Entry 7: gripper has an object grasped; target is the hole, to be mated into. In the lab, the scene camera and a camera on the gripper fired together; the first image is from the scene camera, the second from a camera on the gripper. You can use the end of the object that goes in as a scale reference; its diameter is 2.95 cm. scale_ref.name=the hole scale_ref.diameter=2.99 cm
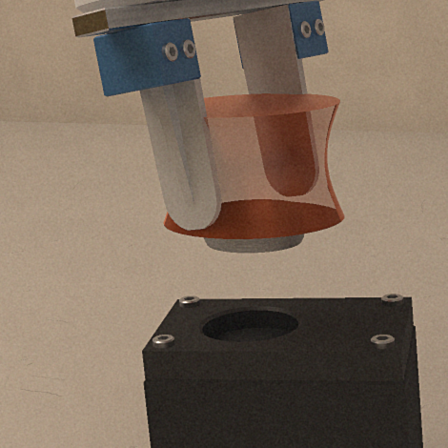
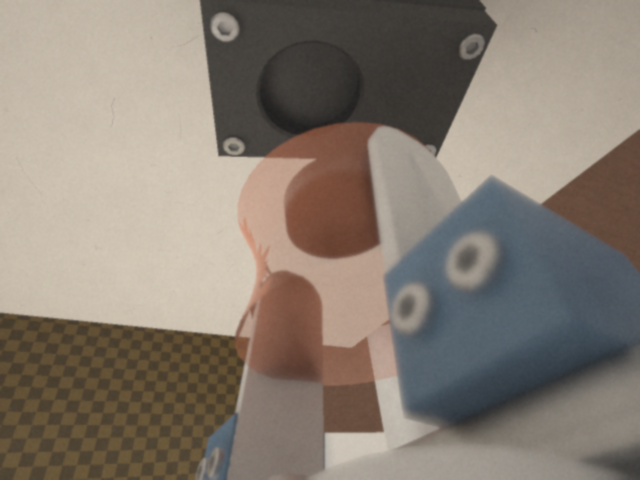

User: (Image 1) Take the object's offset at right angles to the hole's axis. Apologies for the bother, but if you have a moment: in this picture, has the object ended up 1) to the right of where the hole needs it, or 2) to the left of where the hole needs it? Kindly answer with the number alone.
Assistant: 1
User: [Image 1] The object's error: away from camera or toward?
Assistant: Toward the camera.
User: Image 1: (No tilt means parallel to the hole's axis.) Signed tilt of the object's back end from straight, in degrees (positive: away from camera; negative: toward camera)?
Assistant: +3.4°
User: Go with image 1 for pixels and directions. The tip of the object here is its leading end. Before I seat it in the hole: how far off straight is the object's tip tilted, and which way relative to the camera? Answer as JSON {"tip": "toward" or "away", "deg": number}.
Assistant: {"tip": "toward", "deg": 3.4}
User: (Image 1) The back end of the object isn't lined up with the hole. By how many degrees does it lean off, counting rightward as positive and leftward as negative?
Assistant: +2.4°
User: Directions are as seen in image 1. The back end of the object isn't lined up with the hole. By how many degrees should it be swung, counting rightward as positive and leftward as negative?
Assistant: -2.4°
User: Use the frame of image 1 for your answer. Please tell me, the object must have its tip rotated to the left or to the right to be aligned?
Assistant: To the right.
